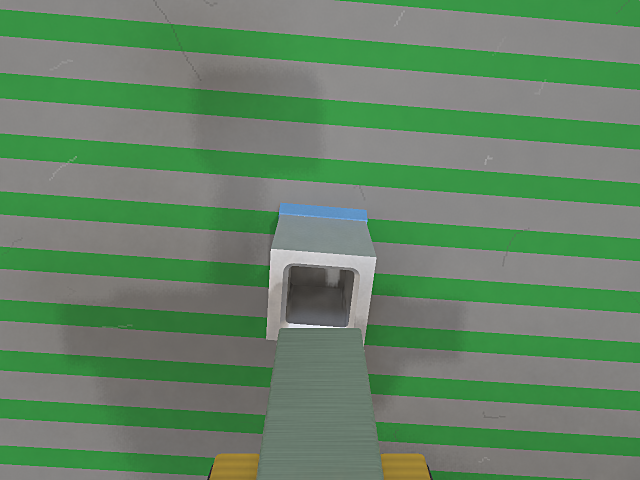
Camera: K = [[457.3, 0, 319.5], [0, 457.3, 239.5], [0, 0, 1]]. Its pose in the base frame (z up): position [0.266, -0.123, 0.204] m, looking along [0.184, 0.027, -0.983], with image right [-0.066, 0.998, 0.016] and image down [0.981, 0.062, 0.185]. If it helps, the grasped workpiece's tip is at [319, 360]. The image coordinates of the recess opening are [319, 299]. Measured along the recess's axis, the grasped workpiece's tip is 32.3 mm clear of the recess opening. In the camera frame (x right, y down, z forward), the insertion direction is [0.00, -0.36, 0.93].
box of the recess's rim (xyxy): [284, 267, 355, 330]
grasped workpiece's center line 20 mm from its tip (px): [319, 425]
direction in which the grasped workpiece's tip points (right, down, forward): [0.00, -0.36, 0.93]
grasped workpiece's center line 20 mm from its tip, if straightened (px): [319, 425]
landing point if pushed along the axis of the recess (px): [319, 293]
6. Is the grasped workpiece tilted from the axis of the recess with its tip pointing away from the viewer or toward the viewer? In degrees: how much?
0°
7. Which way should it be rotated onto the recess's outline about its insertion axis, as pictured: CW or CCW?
CW
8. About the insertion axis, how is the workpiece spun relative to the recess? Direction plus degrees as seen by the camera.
CCW 5°
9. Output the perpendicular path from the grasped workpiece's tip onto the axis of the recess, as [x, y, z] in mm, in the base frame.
[2.1, -0.1, -0.4]
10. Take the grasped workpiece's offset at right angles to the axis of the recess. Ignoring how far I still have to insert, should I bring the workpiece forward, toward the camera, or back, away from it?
I should bring it back.
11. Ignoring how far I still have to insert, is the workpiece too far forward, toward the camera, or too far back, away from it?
It's too far forward.
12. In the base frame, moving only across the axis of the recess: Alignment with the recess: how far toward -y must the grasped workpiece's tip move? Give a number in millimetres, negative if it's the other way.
0.1
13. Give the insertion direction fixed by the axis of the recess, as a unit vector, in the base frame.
[-0.18, 0.00, -0.98]
